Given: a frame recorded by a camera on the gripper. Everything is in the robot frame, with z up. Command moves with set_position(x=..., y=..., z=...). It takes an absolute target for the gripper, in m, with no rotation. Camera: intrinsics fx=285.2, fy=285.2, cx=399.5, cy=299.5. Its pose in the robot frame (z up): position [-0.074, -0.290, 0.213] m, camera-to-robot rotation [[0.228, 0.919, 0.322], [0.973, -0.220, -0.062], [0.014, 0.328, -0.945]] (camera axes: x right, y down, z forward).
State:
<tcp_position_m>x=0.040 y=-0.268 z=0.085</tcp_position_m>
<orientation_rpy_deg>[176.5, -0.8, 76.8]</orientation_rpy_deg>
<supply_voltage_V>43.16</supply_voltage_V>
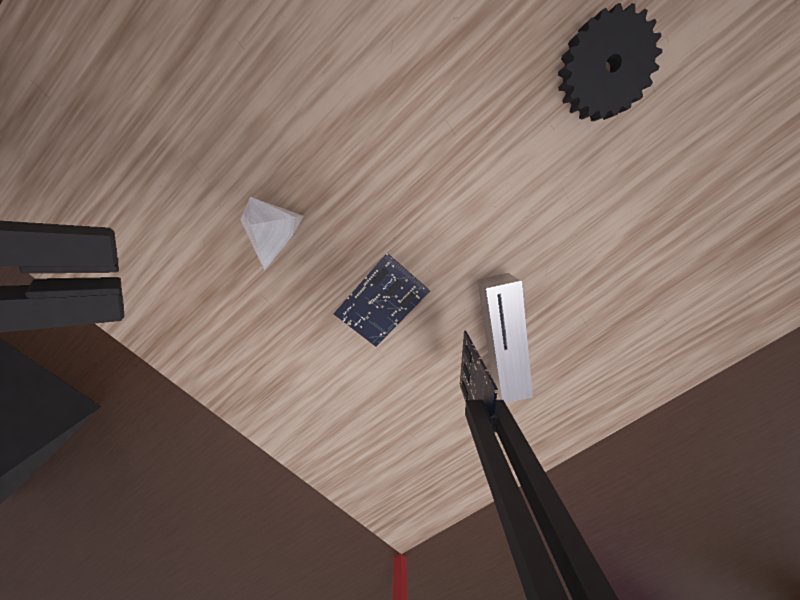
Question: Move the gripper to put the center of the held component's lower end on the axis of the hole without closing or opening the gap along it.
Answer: set_position(x=0.024, y=-0.234, z=0.085)
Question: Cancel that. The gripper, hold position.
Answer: set_position(x=0.040, y=-0.268, z=0.085)
